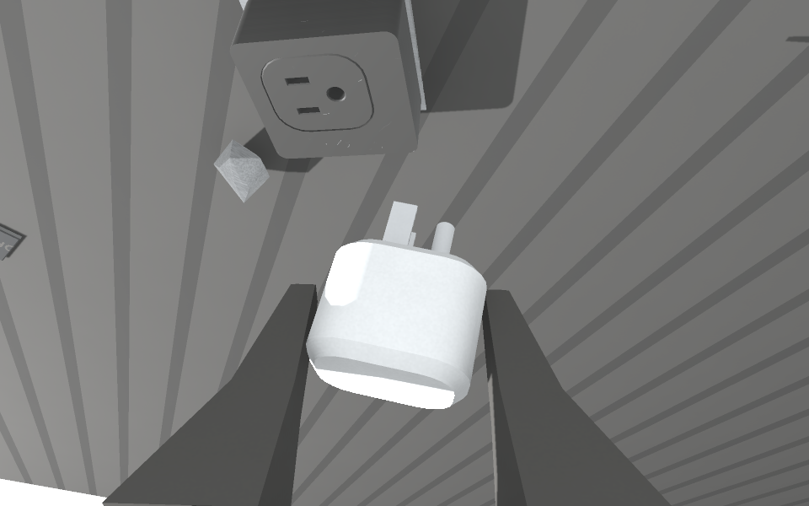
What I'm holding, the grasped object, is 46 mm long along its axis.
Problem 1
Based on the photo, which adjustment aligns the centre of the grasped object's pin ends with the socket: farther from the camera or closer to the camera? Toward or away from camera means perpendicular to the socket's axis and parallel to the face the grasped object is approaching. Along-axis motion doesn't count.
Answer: farther

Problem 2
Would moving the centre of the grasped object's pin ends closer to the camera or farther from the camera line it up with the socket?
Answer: farther

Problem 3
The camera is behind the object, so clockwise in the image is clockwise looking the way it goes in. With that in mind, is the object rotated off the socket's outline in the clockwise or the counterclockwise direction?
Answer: It's rotated off in the clockwise direction.

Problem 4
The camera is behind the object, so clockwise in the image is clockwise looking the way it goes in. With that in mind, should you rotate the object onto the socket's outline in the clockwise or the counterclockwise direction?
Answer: Rotate it in the counterclockwise direction.

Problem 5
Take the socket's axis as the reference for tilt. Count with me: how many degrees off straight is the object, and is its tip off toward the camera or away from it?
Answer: 3 degrees, toward the camera.
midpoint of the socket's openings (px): [318, 95]
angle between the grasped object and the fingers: 21°
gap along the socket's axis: 52.9 mm
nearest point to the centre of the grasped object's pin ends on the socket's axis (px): [289, 228]

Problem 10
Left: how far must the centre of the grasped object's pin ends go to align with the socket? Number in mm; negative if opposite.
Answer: +35.7

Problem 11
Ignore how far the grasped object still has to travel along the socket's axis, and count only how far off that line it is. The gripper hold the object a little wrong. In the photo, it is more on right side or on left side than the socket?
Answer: Right side
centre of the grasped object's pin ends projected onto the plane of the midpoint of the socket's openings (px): [433, 85]
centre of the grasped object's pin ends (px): [424, 221]

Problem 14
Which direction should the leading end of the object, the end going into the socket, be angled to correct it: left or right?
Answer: left

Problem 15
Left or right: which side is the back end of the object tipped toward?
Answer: Left
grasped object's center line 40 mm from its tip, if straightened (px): [414, 362]
